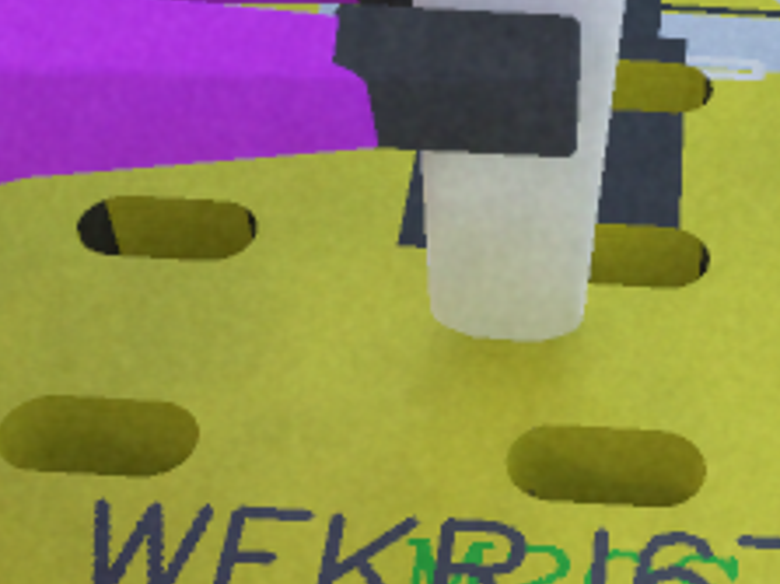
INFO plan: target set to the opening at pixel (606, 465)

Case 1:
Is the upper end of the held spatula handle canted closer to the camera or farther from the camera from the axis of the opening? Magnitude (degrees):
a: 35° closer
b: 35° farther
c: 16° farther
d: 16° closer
d
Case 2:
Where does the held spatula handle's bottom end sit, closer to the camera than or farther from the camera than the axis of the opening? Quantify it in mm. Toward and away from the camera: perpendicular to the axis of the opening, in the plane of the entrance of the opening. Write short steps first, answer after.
Lower end at (506, 324), opening at (606, 465)
Gap along the axis ≈ 0.8 mm
Pushed straight in, it lands at (506, 329)
Its miss has a component of 134.8 px farther from the camera
Scale that way ≈ 7.34 px/mm
Offset = 134.8 / 7.34 = 18.4 mm
So: 18.4 mm farther
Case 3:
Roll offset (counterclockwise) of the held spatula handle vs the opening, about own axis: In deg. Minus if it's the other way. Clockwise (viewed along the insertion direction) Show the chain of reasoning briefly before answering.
Across its lower end, its midline runs from (461, 321) to (551, 327)
Matched to the opening, that would run from (461, 320) to (551, 328)
So it's rolled about 1° counterclockwise
So: 1
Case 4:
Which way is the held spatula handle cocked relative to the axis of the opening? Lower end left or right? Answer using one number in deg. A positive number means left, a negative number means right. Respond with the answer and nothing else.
3
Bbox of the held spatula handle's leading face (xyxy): [461, 307, 551, 341]
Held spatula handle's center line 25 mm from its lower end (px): (511, 197)
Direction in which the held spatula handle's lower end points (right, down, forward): [-0.09, 0.39, 0.92]
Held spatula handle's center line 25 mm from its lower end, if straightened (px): (500, 138)
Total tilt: 17°
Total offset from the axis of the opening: 21.0 mm
